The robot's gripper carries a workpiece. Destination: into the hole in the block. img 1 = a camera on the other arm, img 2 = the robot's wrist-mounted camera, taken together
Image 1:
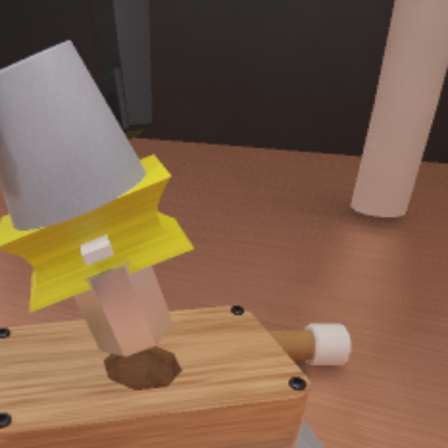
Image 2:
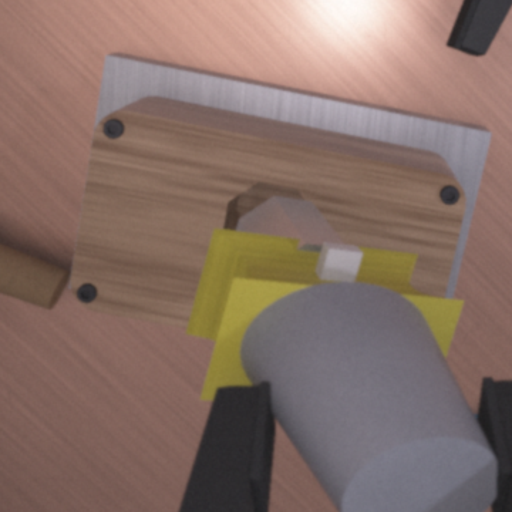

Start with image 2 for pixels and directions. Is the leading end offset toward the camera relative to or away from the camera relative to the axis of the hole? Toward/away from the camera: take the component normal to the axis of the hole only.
Toward
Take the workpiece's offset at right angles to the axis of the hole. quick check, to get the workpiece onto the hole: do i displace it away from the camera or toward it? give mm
away from the camera, 4 mm
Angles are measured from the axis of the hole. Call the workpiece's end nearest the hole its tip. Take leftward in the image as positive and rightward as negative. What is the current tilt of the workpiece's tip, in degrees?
20.8°
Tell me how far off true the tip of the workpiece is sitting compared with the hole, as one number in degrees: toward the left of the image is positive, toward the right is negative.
20.8°
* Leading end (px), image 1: [134, 330]
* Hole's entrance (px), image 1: [142, 365]
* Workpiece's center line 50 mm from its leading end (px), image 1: [75, 191]
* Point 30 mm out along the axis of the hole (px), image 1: [145, 289]
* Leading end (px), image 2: [279, 241]
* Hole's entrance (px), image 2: [269, 228]
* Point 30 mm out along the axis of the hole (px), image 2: [255, 271]
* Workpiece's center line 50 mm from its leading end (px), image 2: [344, 353]
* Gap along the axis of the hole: 17 mm
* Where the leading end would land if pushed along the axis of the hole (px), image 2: [285, 219]
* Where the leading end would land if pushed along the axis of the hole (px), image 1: [133, 372]
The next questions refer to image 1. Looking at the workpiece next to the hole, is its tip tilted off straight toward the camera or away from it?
Its tip is tilted off away from the camera.
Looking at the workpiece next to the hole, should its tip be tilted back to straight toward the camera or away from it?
Its tip should be tilted back toward the camera.
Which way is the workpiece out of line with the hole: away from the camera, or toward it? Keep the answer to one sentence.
It is out of line toward the camera.
